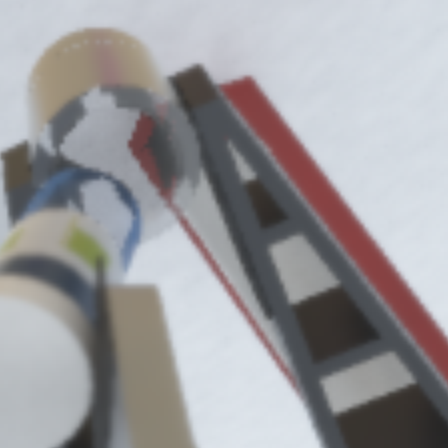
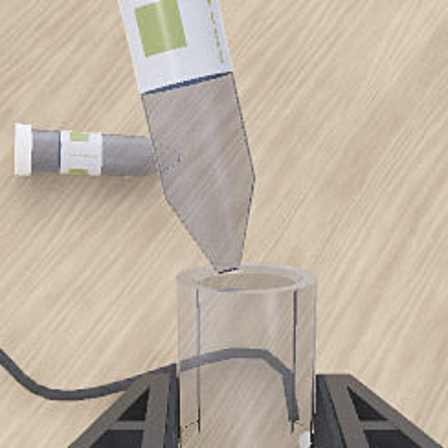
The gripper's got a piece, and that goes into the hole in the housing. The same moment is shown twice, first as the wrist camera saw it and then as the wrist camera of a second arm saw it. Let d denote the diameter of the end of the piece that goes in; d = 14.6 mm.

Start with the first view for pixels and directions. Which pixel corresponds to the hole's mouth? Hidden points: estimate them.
(116, 169)

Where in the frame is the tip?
(101, 191)

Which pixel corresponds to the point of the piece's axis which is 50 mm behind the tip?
(23, 340)

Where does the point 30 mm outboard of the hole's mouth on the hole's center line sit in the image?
(139, 245)

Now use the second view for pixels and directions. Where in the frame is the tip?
(228, 270)

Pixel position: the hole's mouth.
(246, 276)

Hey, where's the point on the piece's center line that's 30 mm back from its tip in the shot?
(185, 77)

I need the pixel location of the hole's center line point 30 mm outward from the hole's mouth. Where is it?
(248, 81)

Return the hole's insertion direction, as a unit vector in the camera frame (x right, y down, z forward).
[0.01, 0.94, 0.35]

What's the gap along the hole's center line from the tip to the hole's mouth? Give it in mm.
1.4 mm

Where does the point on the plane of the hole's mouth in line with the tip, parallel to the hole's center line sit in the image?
(228, 279)

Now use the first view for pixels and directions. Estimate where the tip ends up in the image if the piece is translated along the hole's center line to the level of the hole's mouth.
(101, 188)

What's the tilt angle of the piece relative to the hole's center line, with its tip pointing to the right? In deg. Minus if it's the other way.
13

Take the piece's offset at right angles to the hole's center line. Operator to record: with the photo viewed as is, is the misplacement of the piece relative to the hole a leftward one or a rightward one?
Leftward

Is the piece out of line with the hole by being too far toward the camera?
No

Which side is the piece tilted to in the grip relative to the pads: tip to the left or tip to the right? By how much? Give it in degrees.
Right, 14°

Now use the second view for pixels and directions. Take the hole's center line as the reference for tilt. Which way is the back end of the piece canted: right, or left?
It's canted left.

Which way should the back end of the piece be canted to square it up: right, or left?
It should be canted right.
